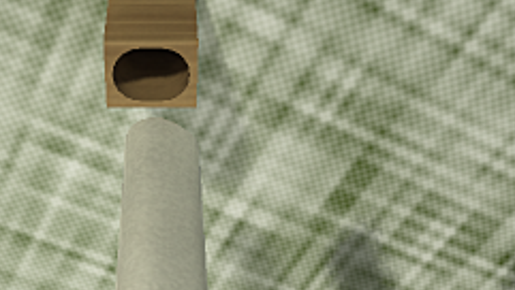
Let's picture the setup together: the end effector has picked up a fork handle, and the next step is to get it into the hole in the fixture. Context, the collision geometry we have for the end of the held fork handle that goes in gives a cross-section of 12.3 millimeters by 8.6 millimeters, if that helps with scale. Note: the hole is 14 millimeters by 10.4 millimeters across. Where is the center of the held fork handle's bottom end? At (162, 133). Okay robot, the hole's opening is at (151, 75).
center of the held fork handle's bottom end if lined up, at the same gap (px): (149, 127)
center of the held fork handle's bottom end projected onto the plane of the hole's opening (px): (162, 80)
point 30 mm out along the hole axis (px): (149, 166)
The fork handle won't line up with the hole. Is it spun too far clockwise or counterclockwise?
It's spun 25.7° too far clockwise.
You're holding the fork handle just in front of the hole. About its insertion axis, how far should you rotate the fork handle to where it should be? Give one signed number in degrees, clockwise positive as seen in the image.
-25.7°
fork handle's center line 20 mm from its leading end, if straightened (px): (162, 203)
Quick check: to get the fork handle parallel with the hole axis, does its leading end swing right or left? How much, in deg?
0.0 degrees
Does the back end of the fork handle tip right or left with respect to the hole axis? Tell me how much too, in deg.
0.0 degrees
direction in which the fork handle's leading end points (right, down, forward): [0.00, -0.66, 0.75]
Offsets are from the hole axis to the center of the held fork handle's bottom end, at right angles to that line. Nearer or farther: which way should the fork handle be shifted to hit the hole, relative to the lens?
Nearer
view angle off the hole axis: 27.0 degrees
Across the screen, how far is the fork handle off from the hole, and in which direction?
2.0 mm to the right
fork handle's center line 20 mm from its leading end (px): (162, 203)
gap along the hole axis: 18.5 mm
